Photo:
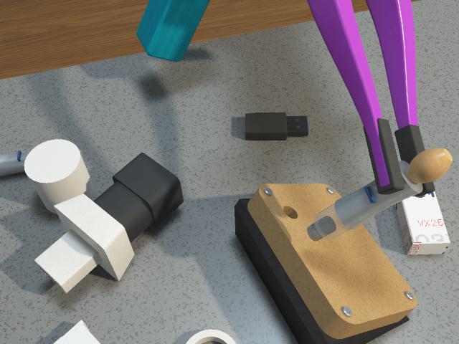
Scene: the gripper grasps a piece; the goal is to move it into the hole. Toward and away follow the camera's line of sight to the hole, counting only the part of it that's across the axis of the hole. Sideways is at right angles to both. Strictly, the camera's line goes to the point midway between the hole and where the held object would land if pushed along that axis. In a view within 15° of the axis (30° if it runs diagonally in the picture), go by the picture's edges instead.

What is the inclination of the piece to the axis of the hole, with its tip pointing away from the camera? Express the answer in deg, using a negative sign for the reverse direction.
2

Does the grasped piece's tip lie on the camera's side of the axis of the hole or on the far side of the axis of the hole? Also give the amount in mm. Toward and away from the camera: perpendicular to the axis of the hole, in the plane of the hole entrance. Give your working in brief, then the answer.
Tip at [312, 233], hole at [290, 212]
Gap along the axis ≈ 12.7 mm
Pushed straight in, it lands at [295, 253]
Its miss has a component of 28.9 px towards the camera
Scale that way ≈ 1.33 px/mm
Offset = 28.9 / 1.33 = 21.7 mm
Answer: camera's side, 21.7 mm
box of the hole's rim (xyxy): [283, 205, 297, 218]
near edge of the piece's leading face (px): [309, 237]
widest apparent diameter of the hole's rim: 17 px
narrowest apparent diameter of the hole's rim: 9 px
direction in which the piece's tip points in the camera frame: [-0.63, 0.50, 0.60]
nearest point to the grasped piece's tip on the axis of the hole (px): [306, 192]
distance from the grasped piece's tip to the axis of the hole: 25.1 mm
